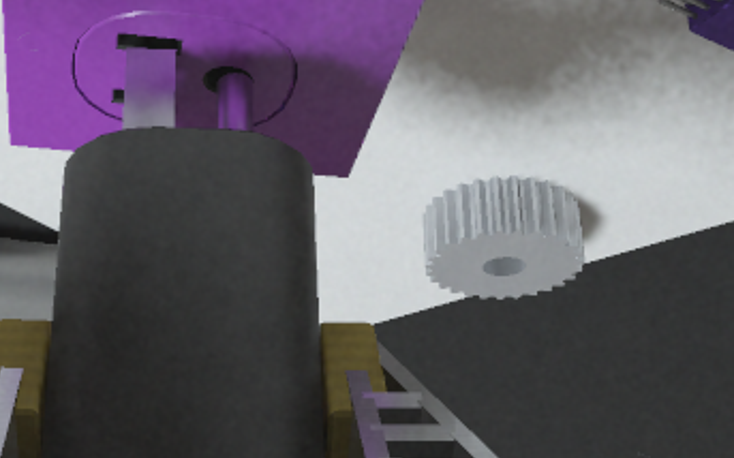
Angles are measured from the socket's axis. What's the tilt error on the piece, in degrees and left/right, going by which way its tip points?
2° left
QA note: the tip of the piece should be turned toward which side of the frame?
Right
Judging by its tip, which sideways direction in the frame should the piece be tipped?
Right
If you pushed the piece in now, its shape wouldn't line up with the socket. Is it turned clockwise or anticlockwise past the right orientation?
It's turned anticlockwise past it.
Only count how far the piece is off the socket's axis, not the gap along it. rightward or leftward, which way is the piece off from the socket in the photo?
rightward
